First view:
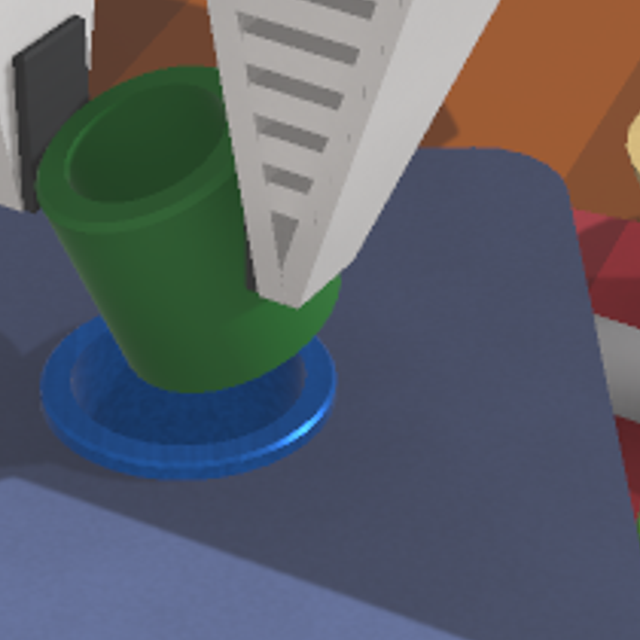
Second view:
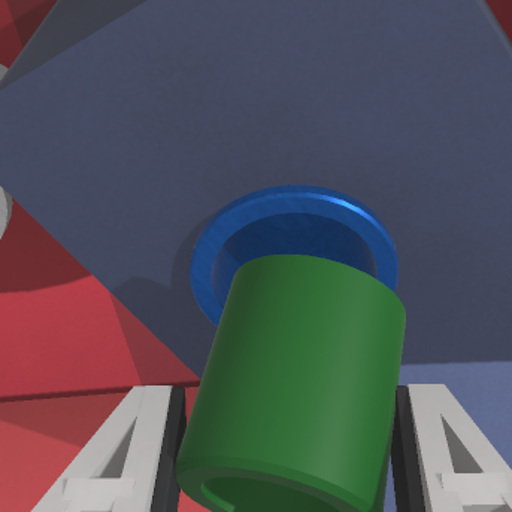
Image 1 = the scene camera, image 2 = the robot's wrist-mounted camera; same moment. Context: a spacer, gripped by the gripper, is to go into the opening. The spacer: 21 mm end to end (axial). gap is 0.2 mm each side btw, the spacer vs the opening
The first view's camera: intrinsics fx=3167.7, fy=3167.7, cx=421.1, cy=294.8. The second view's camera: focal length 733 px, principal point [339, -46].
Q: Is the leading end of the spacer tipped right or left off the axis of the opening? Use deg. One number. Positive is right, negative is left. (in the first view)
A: 20
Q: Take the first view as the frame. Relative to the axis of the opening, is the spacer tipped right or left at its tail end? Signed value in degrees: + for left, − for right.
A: 20
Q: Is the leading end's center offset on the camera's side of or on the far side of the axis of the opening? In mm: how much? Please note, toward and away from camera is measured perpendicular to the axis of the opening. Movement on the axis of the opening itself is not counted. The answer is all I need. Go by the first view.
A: far side, 1.0 mm
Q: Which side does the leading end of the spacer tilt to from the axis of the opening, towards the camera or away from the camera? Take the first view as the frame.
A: away
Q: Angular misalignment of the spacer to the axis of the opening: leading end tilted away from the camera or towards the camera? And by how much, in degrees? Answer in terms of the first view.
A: away, 7 degrees
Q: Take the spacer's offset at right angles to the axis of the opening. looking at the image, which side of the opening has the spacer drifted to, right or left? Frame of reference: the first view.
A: right
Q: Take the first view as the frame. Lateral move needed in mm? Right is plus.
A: -4.2 mm
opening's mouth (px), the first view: [188, 375]
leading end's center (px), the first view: [231, 307]
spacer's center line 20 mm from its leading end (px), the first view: [150, 152]
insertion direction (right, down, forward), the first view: [-0.01, 0.83, 0.56]
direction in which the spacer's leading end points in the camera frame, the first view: [0.32, 0.70, 0.64]
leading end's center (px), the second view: [318, 302]
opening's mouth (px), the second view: [294, 278]
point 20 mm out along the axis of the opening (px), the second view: [292, 422]
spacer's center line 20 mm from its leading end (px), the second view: [277, 492]
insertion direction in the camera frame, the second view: [-0.05, -0.38, 0.93]
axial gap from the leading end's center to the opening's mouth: 7.0 mm
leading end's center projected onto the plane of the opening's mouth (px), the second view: [317, 259]
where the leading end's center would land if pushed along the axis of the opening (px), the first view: [232, 368]
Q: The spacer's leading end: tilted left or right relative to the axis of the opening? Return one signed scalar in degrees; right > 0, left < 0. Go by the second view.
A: 13
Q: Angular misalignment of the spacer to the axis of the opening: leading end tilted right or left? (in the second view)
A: right
